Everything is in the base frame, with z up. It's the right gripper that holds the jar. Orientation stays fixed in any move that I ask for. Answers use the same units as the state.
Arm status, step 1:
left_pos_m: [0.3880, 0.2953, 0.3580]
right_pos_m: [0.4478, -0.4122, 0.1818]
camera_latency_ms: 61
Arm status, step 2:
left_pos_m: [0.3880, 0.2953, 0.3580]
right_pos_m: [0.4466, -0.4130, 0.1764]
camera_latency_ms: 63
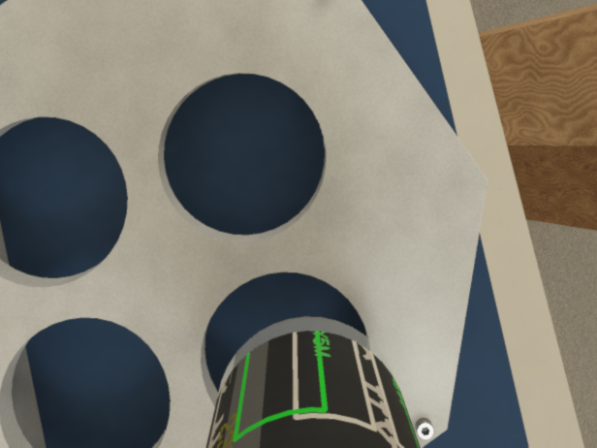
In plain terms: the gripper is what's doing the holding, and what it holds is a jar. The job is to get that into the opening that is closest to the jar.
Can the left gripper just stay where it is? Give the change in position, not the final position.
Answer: [0.0000, 0.0000, 0.0000]
